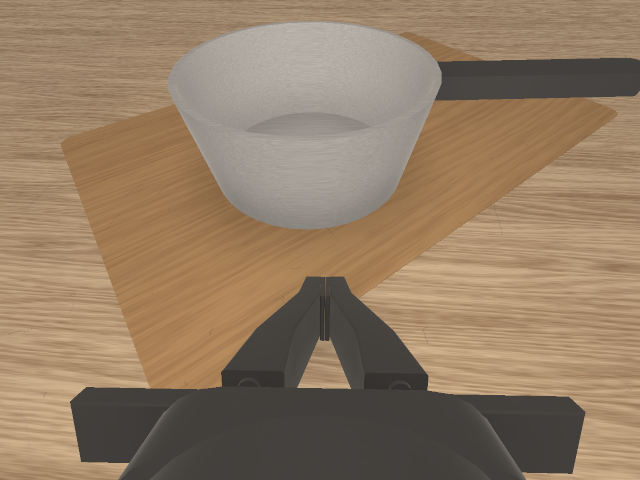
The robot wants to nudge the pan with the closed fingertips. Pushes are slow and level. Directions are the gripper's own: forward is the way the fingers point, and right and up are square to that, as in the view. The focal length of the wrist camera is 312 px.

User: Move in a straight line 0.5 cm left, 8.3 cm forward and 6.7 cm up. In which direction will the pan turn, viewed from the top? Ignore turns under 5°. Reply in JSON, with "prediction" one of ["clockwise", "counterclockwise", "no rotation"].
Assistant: {"prediction": "no rotation"}
